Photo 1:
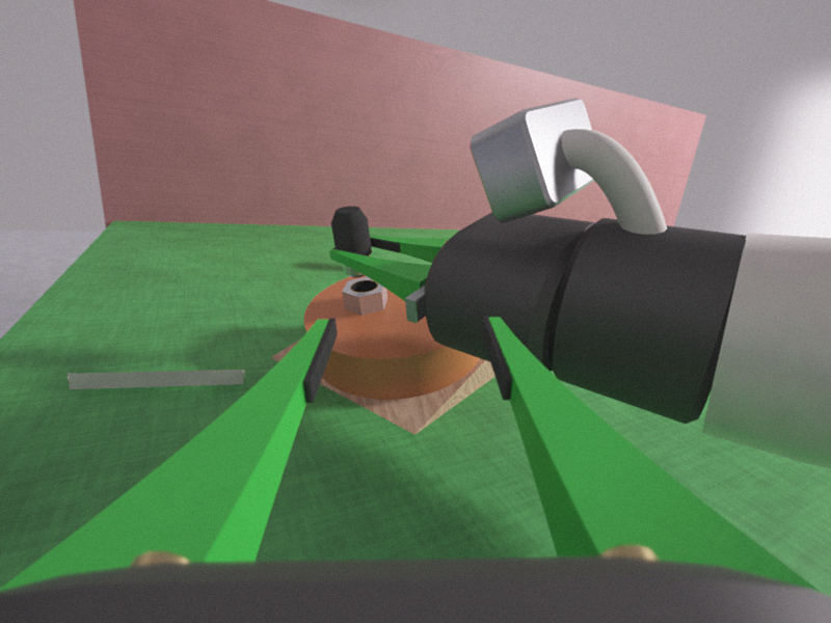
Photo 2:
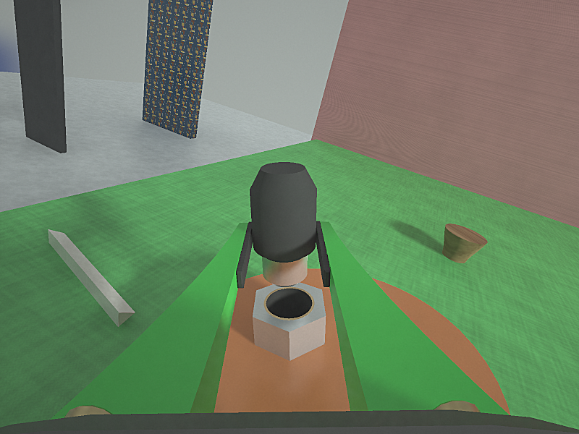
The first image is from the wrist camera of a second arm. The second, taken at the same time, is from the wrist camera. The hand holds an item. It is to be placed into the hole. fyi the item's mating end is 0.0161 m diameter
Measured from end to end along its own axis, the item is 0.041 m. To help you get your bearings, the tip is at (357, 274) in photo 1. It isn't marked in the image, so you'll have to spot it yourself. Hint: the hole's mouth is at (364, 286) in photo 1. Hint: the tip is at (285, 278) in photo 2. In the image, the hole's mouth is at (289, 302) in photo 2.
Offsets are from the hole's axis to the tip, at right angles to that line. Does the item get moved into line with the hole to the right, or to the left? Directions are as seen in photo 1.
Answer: right
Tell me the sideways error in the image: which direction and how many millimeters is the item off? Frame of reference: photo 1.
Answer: Left, 3.3 mm
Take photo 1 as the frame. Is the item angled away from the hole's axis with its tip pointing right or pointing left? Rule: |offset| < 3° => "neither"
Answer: neither
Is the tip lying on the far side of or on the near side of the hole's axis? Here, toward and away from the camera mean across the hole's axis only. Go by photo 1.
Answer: far side
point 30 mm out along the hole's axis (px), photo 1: (358, 241)
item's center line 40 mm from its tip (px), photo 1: (348, 211)
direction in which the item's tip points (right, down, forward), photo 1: [0.07, 0.86, 0.50]
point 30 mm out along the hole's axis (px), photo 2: (287, 229)
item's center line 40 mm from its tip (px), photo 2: (283, 171)
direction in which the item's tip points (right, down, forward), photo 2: [0.01, 0.91, 0.41]
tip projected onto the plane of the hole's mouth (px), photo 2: (285, 296)
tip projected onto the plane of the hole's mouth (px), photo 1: (358, 285)
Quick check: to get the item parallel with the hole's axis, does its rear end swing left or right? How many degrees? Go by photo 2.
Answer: 0°
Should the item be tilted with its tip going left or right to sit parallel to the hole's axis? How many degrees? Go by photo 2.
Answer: 0°
